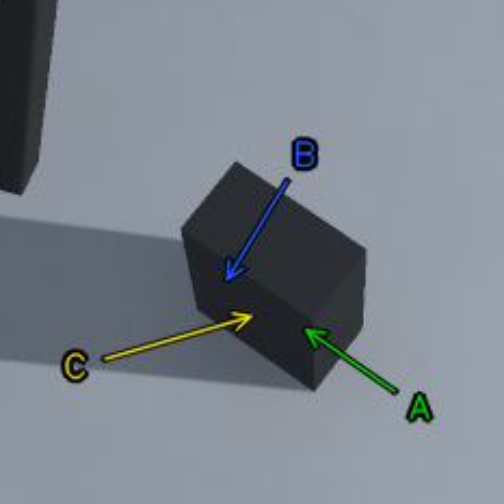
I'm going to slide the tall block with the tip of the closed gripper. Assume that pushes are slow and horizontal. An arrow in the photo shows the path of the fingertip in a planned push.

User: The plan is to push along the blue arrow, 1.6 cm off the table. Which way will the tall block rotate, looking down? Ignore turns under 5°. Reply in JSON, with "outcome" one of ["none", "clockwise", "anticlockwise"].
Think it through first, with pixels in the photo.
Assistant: The push goes from (287, 180) to (227, 278).
In the photo, it goes mostly down.
The center of mass is at (276, 281). Projected to the push's height, it's at (278, 305).
The push's line passes left of the center of mass.
Pushing down, left of the center of mass, turns it counterclockwise.
Answer: {"outcome": "anticlockwise"}
